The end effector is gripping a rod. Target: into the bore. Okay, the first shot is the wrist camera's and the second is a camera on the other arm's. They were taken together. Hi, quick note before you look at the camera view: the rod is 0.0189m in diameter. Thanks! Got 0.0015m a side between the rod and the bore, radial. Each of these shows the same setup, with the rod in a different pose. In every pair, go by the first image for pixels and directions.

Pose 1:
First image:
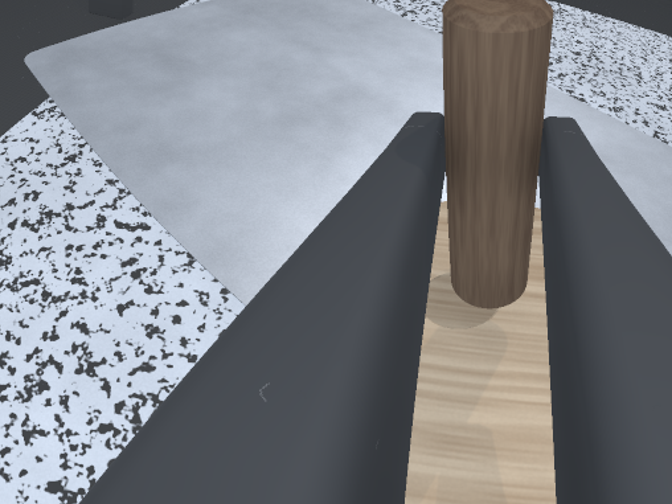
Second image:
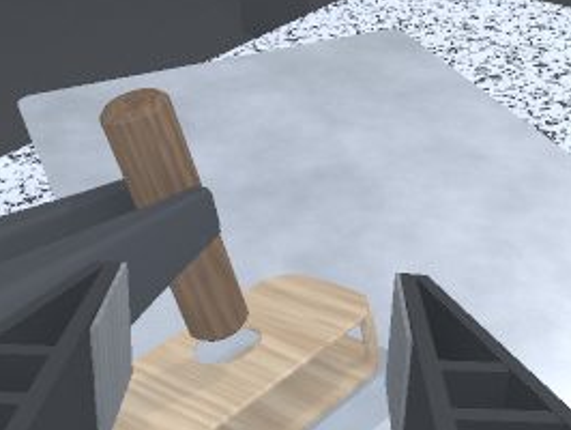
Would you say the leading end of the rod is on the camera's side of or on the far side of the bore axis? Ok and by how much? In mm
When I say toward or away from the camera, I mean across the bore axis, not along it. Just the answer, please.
7 mm to the camera's side

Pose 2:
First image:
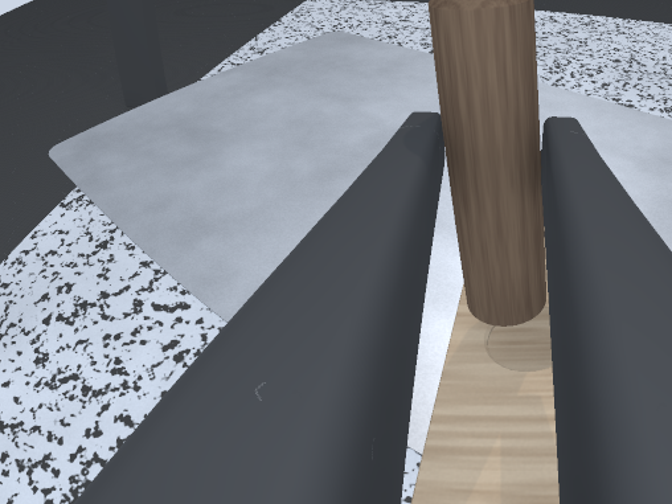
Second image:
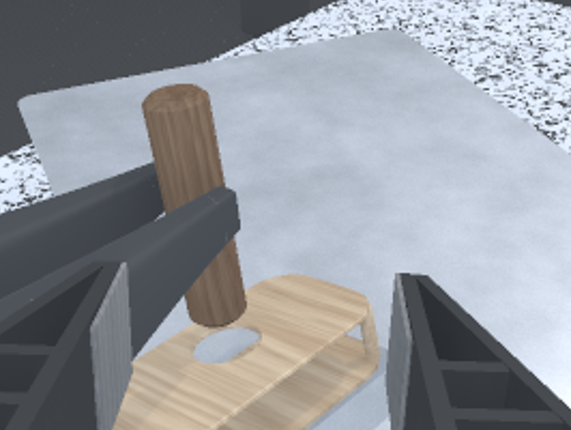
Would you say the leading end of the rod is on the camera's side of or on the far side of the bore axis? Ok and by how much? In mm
5 mm to the far side

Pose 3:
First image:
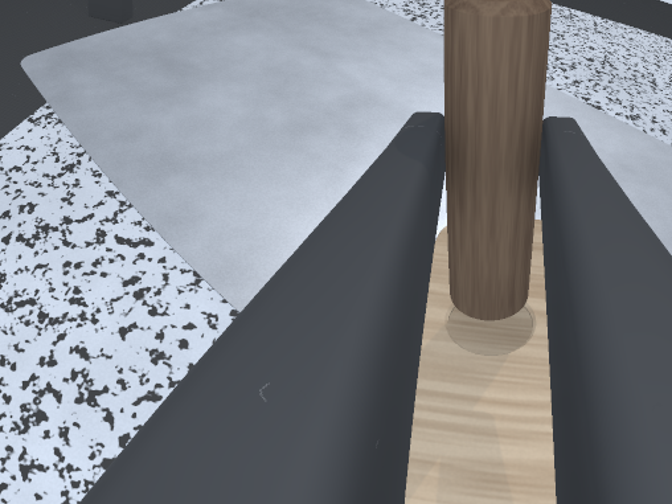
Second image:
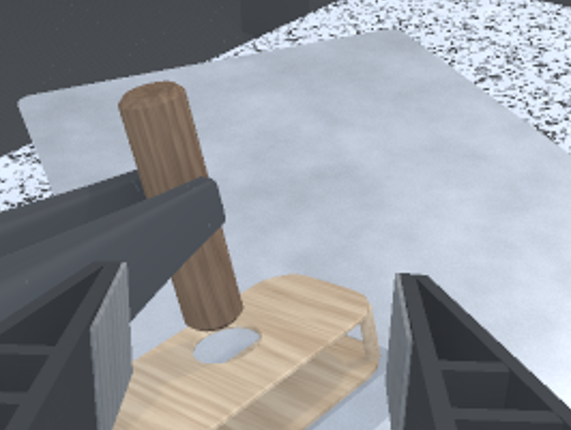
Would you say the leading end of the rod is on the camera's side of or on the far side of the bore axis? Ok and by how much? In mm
1 mm to the camera's side

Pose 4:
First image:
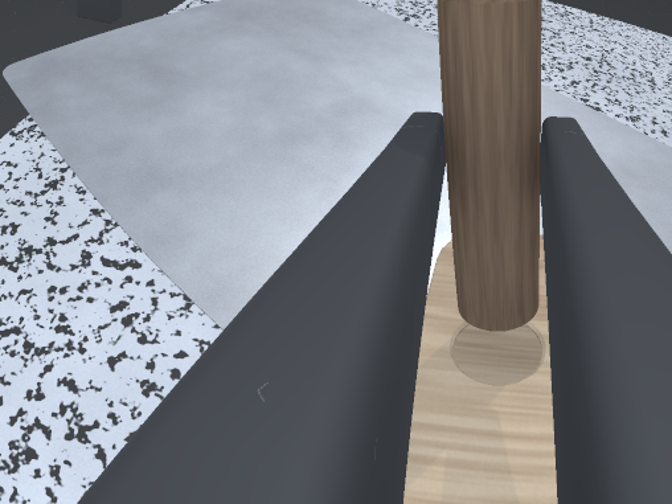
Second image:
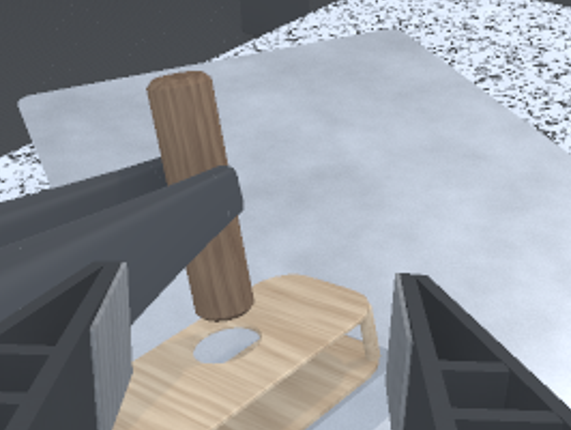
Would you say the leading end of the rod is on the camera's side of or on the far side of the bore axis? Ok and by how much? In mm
3 mm to the far side

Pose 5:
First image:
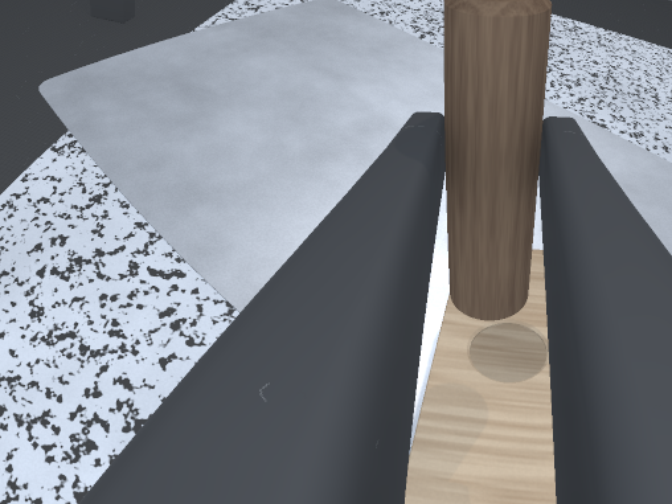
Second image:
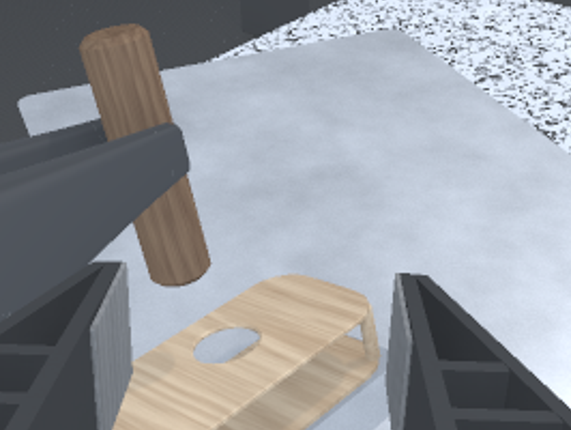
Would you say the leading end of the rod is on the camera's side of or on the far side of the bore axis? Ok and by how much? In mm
5 mm to the camera's side
